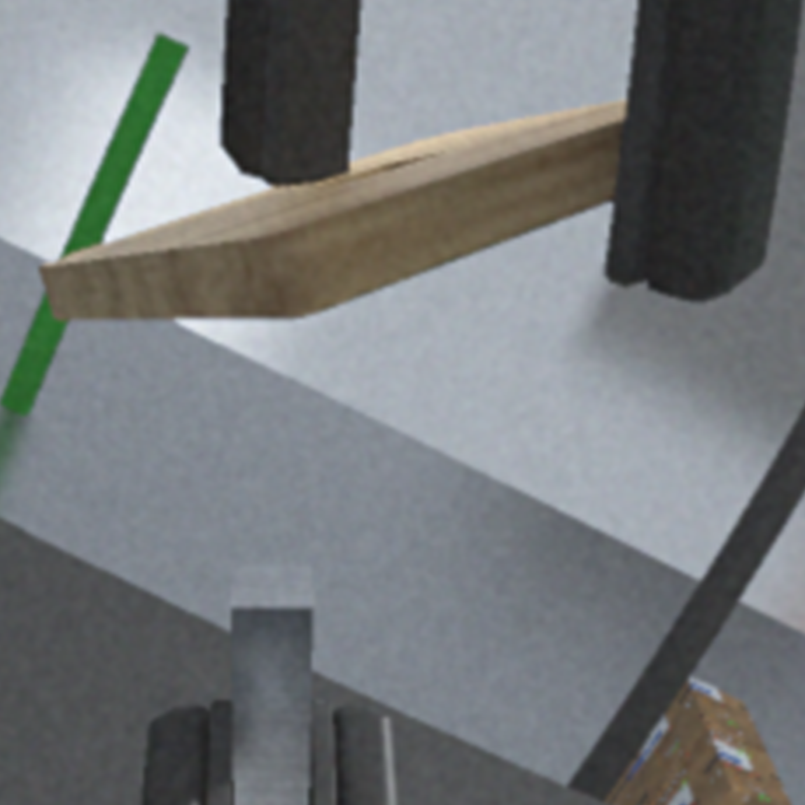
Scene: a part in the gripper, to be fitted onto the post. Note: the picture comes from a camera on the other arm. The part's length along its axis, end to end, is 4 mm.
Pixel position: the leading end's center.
(394, 231)
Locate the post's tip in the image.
(272, 585)
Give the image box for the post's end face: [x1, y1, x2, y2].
[230, 565, 313, 607]
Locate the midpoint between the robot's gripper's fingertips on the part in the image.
(459, 223)
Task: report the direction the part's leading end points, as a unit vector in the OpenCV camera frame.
[0.29, 0.93, 0.22]
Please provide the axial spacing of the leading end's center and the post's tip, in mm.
28.6
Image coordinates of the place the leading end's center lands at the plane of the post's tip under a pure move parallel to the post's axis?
(378, 606)
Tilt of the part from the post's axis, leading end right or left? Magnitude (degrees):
16.9° right
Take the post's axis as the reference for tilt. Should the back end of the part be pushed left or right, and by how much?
Right, 16.9°
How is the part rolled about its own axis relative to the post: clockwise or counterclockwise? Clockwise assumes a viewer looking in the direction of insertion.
counterclockwise
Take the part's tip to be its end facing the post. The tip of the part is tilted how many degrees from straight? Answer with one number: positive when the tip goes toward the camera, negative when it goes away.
+9.1°
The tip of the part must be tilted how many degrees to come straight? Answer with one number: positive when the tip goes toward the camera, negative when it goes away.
-9.1°
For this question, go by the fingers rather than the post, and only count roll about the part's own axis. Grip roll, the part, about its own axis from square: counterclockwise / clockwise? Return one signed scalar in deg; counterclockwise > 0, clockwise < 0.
-12.9
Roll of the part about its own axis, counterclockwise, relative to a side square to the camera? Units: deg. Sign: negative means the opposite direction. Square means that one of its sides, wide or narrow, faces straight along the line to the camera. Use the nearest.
+33.2
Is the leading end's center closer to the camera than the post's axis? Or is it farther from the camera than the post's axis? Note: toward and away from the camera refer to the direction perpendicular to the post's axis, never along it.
closer
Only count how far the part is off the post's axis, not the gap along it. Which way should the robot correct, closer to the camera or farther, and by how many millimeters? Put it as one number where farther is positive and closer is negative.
+2.7 mm
